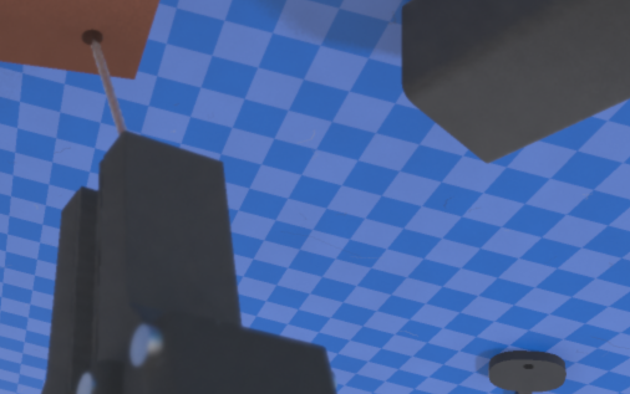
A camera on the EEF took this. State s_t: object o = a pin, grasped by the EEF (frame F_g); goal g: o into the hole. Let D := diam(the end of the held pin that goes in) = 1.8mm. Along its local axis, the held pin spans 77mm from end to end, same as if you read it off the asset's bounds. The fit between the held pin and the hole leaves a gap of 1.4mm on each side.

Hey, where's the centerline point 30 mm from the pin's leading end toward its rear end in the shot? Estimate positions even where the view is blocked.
(119, 121)
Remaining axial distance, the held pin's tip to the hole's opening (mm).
0.2 mm
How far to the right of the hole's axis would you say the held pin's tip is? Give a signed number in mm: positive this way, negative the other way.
0.3
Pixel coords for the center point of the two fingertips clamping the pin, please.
(138, 188)
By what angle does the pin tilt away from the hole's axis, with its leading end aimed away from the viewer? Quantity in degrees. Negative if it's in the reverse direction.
14
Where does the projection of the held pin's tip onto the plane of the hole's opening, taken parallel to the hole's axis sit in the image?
(93, 38)
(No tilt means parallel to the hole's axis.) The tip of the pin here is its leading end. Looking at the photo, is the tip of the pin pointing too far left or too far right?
It's pointing too far left.
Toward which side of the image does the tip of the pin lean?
Left
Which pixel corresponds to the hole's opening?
(92, 37)
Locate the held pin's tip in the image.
(93, 39)
